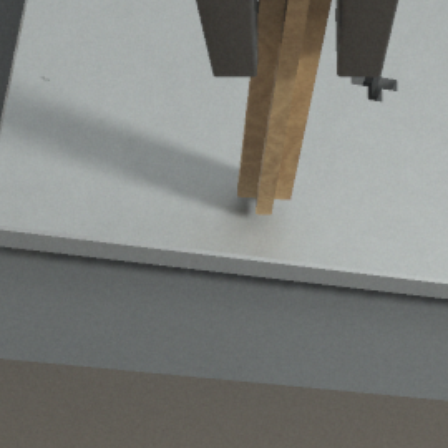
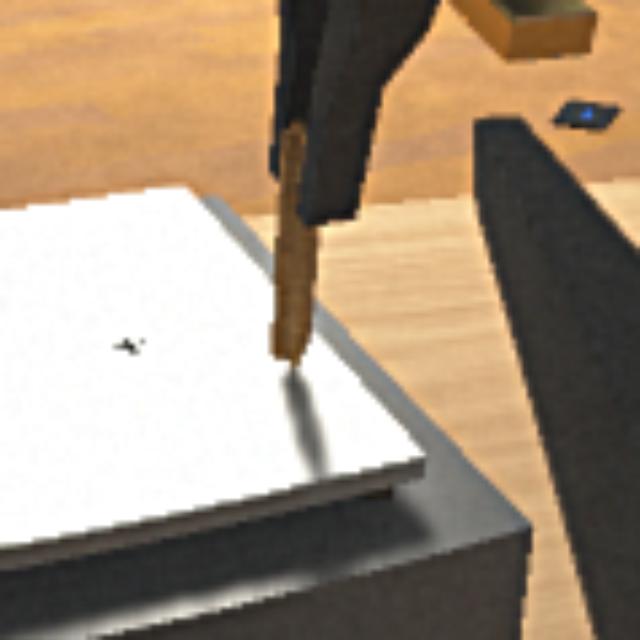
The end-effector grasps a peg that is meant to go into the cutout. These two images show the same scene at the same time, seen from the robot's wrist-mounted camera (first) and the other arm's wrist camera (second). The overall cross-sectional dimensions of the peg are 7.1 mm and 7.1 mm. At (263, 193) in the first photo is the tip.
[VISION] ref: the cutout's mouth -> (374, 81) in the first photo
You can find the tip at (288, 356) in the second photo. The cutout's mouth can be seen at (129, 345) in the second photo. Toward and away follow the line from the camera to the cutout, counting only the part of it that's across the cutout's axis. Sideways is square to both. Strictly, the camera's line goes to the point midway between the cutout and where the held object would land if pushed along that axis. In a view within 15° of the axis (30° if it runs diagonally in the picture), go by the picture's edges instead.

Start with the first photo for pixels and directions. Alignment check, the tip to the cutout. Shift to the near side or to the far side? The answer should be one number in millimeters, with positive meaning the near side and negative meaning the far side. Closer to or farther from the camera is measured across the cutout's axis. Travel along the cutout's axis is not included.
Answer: -28.5

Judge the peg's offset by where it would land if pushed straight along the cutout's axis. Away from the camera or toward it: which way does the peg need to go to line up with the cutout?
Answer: away

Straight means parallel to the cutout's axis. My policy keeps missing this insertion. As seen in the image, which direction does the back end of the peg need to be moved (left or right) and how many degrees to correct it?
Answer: Right, 6.8 degrees

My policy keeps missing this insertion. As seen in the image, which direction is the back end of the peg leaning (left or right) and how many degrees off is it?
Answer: Left, 6.8 degrees

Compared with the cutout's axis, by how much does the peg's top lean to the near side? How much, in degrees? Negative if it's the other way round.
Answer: 2.9
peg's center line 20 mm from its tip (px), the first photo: (278, 99)
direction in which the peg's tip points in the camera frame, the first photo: [-0.12, 0.52, 0.85]
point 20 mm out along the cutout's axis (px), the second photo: (124, 245)
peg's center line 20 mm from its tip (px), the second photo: (296, 260)
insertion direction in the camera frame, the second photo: [0.00, 0.95, 0.32]
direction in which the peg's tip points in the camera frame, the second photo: [-0.05, 0.90, 0.43]
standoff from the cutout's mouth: 1.7 mm
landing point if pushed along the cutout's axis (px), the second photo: (288, 365)
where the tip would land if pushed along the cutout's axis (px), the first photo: (261, 200)

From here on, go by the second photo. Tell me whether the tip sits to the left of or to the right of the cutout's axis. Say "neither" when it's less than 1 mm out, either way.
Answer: right

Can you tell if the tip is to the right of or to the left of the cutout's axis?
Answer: right
